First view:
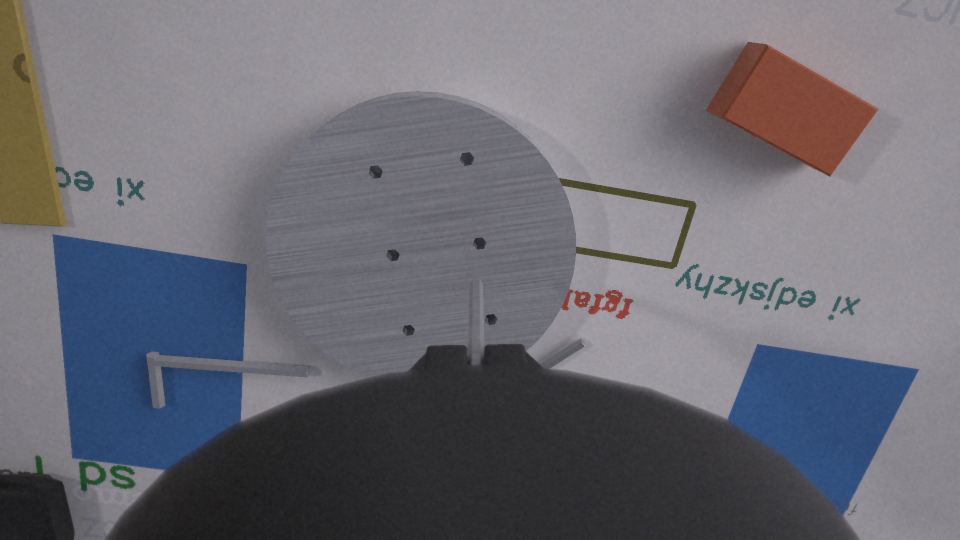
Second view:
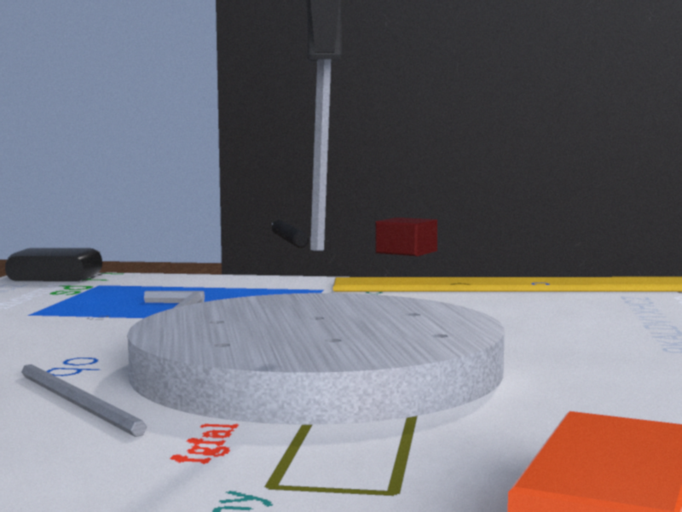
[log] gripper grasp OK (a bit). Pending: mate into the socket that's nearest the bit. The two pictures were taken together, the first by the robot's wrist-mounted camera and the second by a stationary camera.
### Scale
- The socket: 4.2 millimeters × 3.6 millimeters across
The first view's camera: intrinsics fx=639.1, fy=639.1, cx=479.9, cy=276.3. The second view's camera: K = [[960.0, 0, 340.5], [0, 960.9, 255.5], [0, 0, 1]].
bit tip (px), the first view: [476, 283]
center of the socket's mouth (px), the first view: [479, 243]
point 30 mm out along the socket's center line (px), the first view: [481, 285]
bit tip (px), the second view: [317, 249]
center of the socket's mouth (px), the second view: [333, 340]
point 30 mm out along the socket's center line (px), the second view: [332, 209]
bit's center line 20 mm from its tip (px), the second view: [320, 161]
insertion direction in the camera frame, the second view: [0.00, 0.99, 0.14]
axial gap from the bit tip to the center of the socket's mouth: 20.8 mm
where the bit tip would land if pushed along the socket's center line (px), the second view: [317, 339]
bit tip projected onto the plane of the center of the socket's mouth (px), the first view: [475, 254]
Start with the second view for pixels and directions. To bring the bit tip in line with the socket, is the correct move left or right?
right
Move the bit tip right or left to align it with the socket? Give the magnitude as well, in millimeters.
3.5 mm right
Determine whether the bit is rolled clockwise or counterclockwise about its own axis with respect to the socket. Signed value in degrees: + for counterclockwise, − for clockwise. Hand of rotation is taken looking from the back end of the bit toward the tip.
-7.3
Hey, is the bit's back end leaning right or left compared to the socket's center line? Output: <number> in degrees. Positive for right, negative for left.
2.6
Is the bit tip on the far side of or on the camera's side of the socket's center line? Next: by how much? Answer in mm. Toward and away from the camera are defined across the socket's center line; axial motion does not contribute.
1.1 mm to the far side
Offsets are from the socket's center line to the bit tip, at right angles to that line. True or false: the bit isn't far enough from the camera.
False
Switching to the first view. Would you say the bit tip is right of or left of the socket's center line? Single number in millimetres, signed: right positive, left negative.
-1.2
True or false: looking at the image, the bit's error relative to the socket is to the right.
False
